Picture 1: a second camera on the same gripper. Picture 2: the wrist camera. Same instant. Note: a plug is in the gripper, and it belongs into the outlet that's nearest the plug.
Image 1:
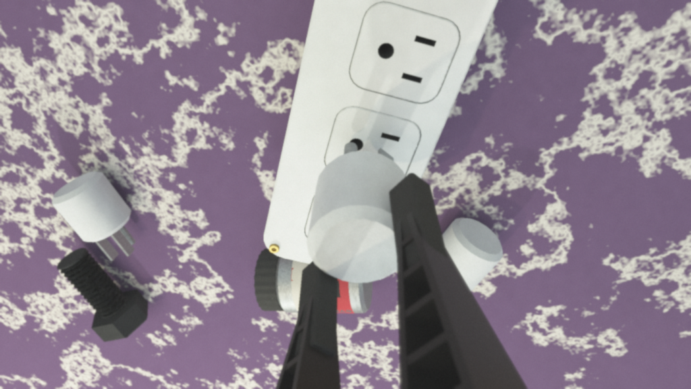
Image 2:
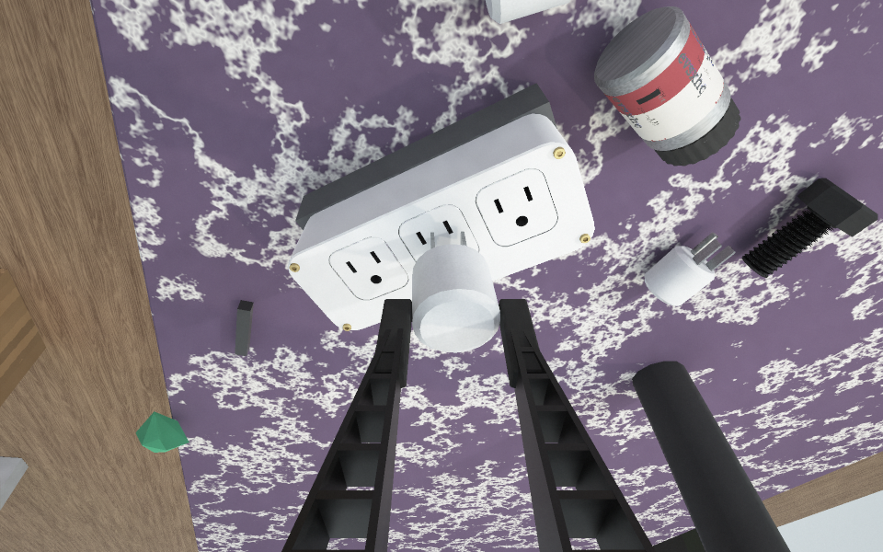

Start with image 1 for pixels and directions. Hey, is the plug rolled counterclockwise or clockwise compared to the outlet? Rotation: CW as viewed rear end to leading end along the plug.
Clockwise
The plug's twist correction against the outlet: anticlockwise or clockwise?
The twist correction is anticlockwise.
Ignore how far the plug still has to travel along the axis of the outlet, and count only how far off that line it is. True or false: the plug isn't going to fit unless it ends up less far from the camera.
True
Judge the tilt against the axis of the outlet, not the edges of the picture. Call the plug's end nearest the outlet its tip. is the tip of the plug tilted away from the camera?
no
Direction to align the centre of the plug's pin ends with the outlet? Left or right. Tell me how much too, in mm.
Right, 3.0 mm
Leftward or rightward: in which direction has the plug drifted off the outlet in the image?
Leftward
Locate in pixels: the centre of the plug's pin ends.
(363, 156)
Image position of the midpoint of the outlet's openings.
(371, 148)
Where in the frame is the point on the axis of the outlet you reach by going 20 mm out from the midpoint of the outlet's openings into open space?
(371, 178)
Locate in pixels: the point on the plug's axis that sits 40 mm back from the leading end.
(359, 230)
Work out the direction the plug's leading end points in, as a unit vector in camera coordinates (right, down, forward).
[0.05, -0.61, 0.79]
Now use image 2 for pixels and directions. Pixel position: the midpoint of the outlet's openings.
(439, 241)
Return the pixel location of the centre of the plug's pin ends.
(447, 248)
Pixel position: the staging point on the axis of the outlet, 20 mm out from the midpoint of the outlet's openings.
(440, 269)
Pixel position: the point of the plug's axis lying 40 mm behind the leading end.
(454, 309)
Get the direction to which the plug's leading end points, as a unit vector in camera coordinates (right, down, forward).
[-0.06, -0.60, 0.80]
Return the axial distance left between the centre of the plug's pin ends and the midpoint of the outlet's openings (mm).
3.0 mm
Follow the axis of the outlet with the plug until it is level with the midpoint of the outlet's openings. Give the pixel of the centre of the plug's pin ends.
(446, 244)
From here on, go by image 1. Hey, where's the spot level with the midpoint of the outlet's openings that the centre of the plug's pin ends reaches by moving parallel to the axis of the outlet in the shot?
(363, 152)
